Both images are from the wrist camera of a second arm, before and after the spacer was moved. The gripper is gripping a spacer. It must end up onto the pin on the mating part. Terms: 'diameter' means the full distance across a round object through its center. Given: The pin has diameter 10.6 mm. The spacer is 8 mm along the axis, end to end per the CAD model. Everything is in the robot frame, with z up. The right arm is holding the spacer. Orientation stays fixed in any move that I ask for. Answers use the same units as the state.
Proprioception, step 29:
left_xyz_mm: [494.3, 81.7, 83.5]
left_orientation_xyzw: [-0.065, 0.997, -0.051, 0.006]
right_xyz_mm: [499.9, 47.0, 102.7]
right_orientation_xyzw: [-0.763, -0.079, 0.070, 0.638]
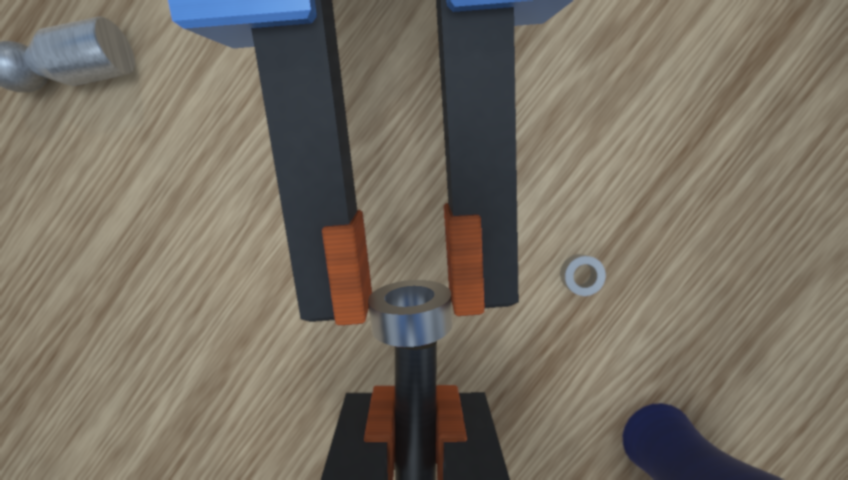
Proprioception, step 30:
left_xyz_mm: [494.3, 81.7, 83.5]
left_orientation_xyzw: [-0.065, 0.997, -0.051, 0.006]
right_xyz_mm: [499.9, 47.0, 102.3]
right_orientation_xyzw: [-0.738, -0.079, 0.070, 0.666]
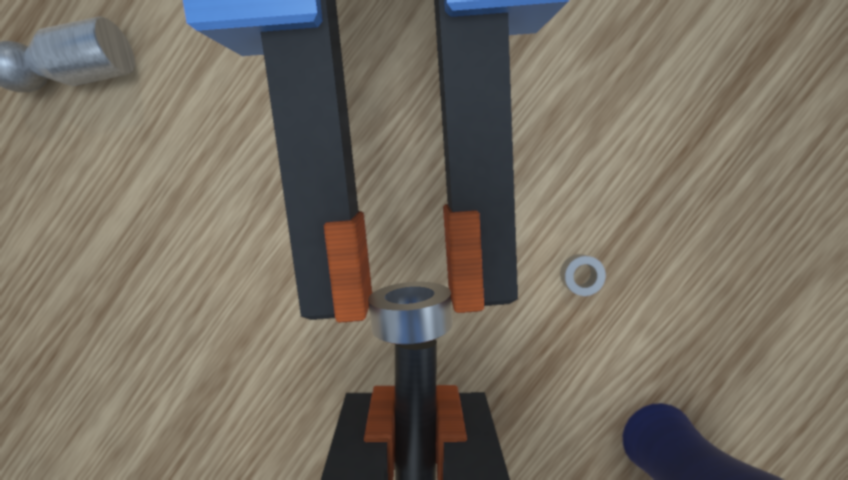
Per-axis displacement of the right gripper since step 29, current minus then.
[0.0, 0.0, -0.4]
